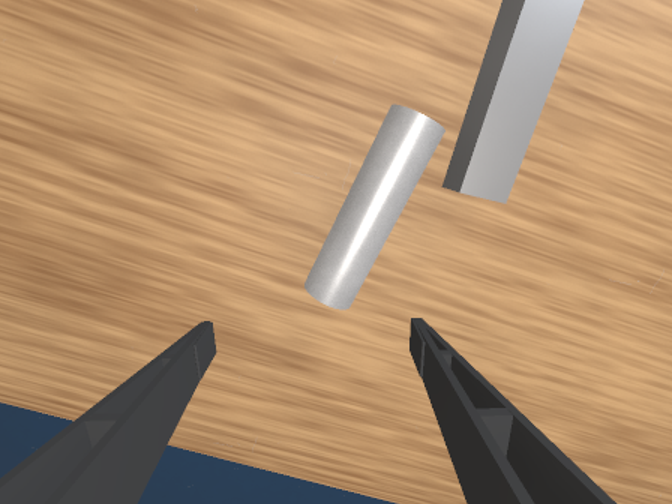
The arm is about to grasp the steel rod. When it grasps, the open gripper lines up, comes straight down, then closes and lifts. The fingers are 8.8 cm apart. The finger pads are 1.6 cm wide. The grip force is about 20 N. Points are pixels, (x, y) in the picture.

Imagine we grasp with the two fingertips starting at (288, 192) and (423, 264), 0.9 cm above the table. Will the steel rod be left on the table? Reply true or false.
false
